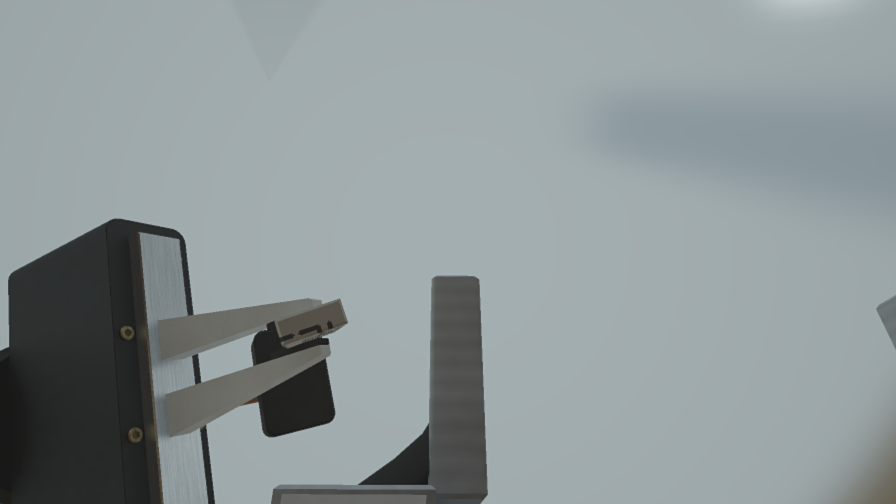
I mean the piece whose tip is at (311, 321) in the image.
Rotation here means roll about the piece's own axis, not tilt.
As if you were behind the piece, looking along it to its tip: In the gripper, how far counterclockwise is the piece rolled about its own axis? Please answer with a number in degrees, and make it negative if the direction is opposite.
-8

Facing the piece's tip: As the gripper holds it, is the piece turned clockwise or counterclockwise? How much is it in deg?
8° counterclockwise
